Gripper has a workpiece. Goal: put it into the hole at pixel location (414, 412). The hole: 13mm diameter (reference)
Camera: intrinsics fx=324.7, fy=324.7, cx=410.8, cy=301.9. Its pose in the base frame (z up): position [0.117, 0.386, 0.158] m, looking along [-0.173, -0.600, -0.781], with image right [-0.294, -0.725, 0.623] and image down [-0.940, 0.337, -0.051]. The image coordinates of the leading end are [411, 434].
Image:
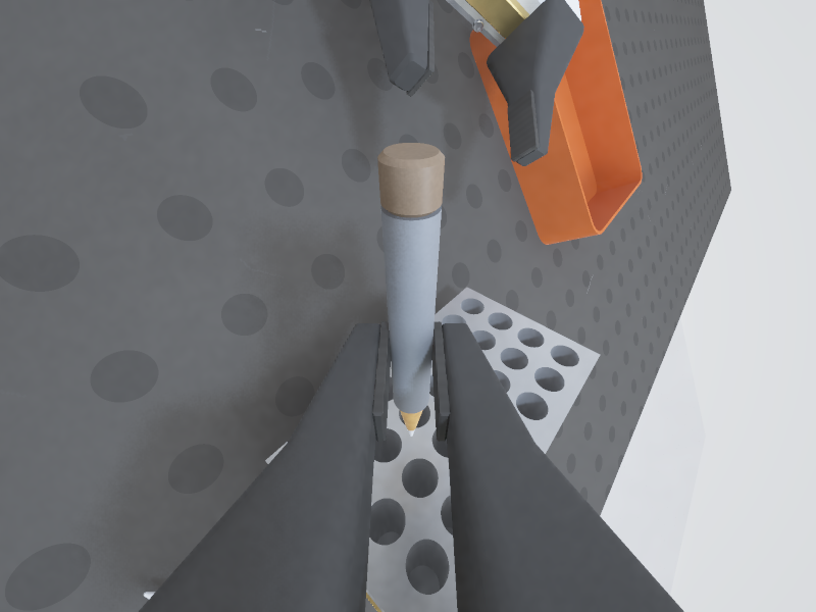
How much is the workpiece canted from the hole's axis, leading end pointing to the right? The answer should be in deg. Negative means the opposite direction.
0

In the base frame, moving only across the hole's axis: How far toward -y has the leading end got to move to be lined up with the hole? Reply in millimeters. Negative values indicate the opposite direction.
9.5

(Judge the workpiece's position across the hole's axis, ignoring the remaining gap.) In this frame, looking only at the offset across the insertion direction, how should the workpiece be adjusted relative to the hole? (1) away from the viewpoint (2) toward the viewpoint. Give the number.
1

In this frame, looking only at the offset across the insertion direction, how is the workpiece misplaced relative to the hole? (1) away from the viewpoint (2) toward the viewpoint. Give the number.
2

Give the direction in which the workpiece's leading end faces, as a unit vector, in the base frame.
[-0.82, -0.14, -0.55]

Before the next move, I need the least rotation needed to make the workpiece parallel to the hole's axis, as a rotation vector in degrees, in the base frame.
[0, -1, 1]

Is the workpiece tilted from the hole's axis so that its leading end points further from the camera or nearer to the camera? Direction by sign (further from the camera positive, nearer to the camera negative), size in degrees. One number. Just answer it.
-1
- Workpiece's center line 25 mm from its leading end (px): [411, 396]
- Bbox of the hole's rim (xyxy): [398, 398, 430, 428]
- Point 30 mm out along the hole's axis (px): [415, 369]
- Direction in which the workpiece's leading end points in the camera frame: [0.00, 0.75, 0.66]
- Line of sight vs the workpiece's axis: 27°
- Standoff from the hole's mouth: 7.3 mm
